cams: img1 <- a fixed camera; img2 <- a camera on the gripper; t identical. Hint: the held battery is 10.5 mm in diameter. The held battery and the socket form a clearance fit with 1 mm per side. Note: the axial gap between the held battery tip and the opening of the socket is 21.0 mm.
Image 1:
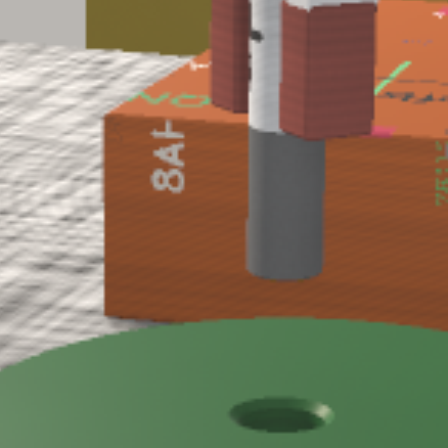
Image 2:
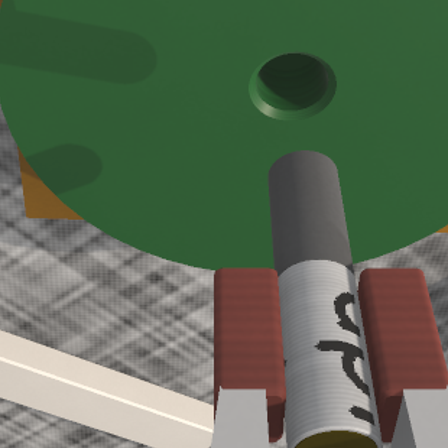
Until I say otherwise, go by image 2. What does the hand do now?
It's lined up and straight, so guide it straight in.
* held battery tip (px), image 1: [285, 271]
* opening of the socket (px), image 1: [281, 414]
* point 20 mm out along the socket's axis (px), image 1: [283, 278]
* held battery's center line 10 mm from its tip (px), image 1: [286, 202]
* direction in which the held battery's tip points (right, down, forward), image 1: [-0.04, 0.96, 0.27]
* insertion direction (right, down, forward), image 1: [-0.04, 0.96, 0.28]
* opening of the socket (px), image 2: [292, 87]
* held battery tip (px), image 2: [302, 174]
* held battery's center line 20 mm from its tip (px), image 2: [314, 280]
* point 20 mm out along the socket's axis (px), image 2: [301, 168]
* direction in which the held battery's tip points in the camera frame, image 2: [0.00, -0.62, 0.79]
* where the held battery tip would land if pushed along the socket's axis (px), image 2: [292, 88]
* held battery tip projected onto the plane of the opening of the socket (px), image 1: [282, 414]
